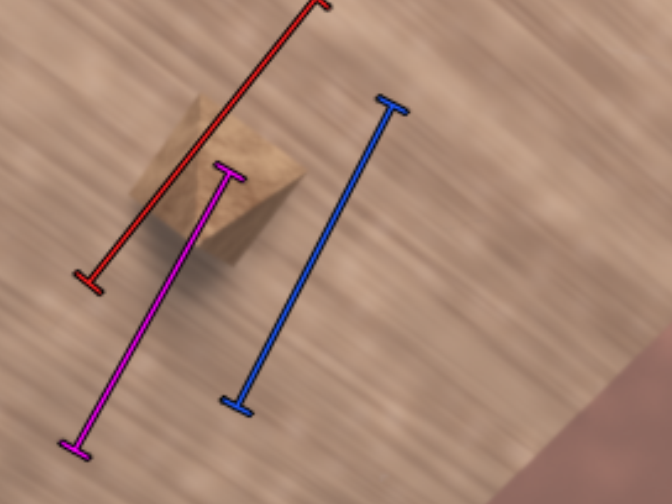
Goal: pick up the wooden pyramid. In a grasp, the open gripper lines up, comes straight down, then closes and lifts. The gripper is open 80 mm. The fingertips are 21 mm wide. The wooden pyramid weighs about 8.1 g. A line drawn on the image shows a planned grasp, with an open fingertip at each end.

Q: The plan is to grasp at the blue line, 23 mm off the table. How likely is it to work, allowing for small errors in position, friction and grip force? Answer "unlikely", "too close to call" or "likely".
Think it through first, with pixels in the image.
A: Open fingertips: (236, 406) and (392, 105)
Way in: clear.
Between the pads: nothing. They close 7 mm to the side of it.
Answer: unlikely
